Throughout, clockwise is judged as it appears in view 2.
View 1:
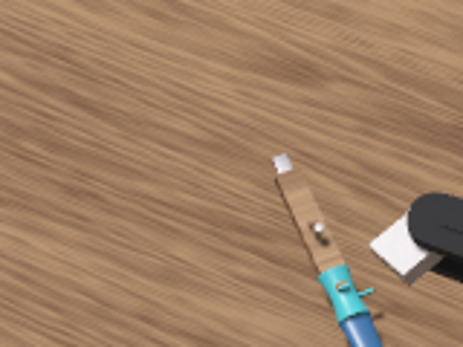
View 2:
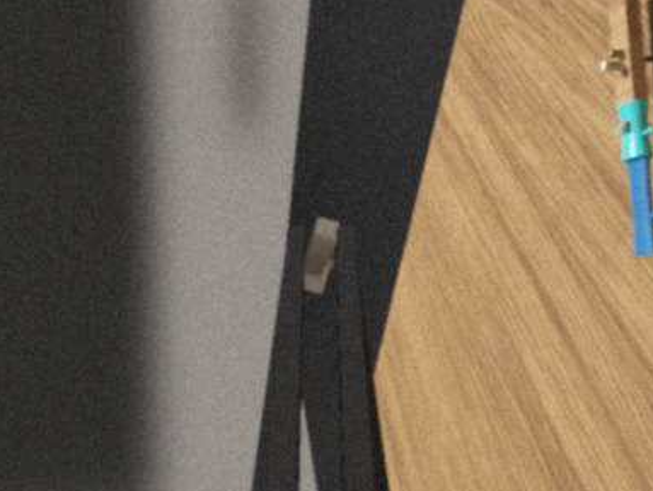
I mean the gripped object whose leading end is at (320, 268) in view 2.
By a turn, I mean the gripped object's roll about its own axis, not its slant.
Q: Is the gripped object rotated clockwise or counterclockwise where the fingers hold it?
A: clockwise
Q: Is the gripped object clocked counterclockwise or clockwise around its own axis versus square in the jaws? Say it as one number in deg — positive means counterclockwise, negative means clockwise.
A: -16
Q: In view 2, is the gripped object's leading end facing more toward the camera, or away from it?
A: away
